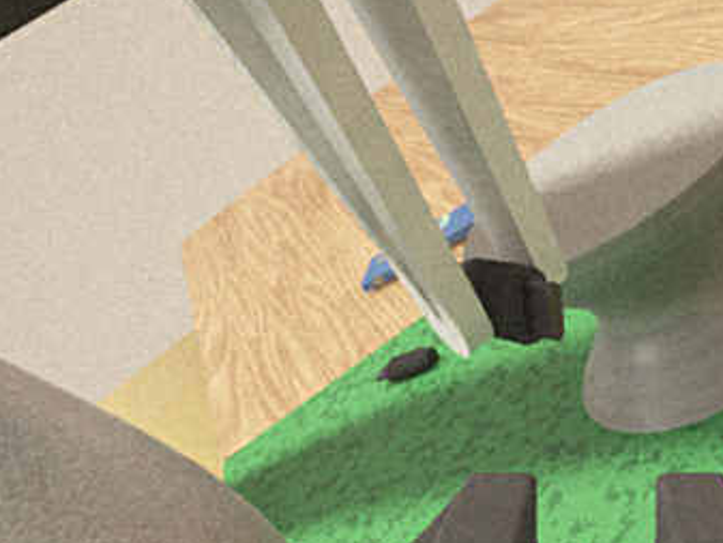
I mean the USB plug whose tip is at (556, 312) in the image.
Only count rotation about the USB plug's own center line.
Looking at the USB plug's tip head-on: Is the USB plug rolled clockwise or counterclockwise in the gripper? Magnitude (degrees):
27.1° clockwise
